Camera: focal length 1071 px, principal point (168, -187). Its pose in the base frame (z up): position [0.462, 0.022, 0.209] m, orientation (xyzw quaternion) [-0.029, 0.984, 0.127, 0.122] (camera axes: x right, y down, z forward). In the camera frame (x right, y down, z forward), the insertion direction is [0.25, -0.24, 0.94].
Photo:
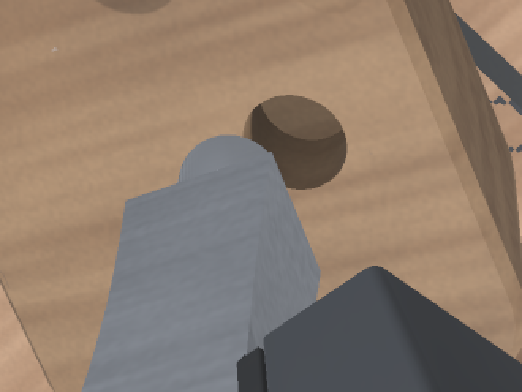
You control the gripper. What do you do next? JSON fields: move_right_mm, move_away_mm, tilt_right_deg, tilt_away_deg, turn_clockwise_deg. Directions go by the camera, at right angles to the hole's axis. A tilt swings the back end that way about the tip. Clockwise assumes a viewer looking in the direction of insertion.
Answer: {"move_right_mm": 4.6, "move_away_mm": 1.8, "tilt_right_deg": -5, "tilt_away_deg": 9, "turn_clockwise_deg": 0}

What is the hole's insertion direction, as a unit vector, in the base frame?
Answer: [0.00, 0.00, -1.00]

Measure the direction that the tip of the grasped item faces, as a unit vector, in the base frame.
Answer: [0.12, 0.13, -0.98]

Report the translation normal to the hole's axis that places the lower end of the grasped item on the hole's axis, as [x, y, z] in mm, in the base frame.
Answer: [-4.2, 2.7, 0.0]

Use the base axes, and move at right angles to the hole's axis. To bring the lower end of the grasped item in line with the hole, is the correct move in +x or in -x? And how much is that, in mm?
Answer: 4.2 mm -x

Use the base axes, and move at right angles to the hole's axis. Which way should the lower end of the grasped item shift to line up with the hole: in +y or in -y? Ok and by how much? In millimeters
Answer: 2.7 mm +y

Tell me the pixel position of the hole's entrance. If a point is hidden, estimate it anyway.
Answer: (294, 142)

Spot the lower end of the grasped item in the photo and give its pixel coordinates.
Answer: (230, 181)

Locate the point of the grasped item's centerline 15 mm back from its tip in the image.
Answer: (216, 271)

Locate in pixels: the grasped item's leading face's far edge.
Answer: (218, 225)

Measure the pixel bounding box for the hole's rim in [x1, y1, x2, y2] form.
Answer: [242, 95, 347, 189]

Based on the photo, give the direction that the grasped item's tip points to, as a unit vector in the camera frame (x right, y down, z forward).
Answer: [0.13, -0.12, 0.98]

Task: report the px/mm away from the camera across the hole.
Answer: 8.7

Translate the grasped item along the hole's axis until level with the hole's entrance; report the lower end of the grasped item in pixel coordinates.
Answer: (254, 112)
